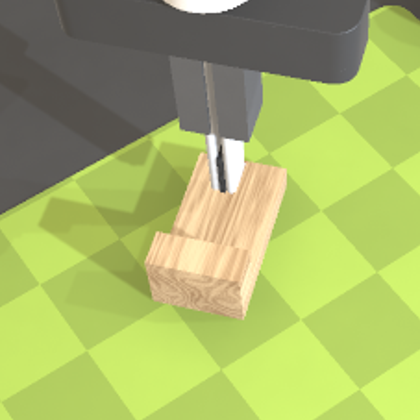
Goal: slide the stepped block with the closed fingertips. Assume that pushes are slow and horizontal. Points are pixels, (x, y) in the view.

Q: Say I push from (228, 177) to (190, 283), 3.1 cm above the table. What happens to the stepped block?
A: It slides along with almost no turn.
